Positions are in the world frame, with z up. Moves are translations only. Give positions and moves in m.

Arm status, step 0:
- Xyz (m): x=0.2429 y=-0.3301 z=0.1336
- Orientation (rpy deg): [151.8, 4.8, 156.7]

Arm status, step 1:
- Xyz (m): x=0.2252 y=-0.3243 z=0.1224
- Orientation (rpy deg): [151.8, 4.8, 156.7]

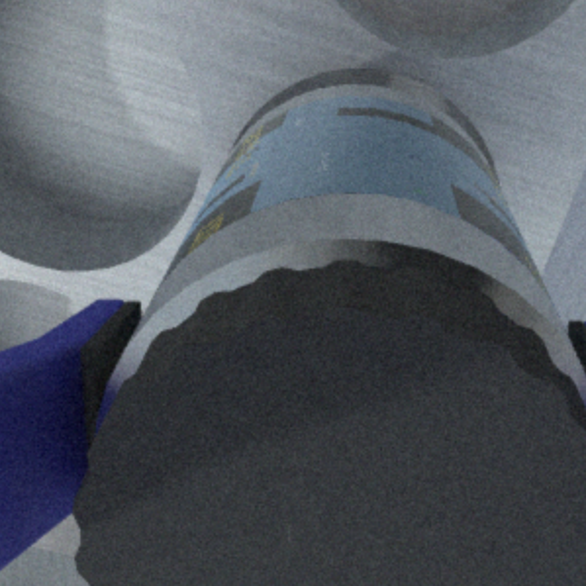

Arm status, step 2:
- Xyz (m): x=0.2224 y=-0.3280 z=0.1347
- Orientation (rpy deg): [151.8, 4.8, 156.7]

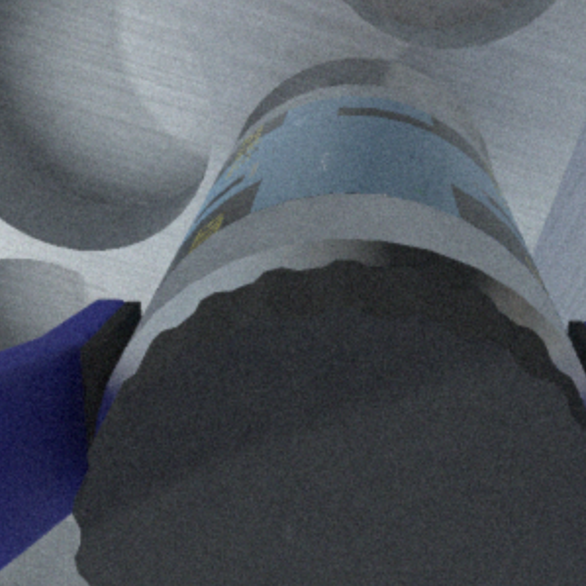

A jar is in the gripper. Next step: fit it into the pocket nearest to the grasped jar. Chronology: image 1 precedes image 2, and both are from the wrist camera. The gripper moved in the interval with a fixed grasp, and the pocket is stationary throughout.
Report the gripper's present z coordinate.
0.1347
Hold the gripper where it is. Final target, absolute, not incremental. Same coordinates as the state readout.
x=0.2224 y=-0.3280 z=0.1347
